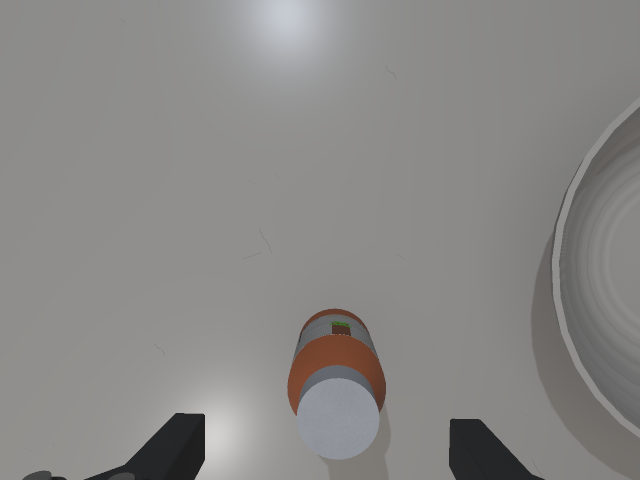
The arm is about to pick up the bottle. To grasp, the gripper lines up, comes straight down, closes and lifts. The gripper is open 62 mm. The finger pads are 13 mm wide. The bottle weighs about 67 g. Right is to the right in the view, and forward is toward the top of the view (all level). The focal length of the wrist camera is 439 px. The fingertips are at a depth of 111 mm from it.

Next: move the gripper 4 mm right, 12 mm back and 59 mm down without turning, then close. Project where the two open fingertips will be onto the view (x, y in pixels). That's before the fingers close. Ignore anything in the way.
(258, 393) and (418, 396)

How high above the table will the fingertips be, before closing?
67 mm

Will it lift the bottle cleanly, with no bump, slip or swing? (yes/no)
yes

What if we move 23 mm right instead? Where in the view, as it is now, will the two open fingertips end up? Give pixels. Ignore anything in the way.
(293, 438) and (540, 443)

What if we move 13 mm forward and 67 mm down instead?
(251, 324) and (404, 326)

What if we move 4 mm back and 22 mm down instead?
(226, 416) and (430, 420)

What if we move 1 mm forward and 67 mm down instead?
(251, 354) and (404, 357)

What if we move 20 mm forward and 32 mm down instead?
(231, 328) and (423, 331)

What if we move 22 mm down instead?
(225, 401) and (429, 405)
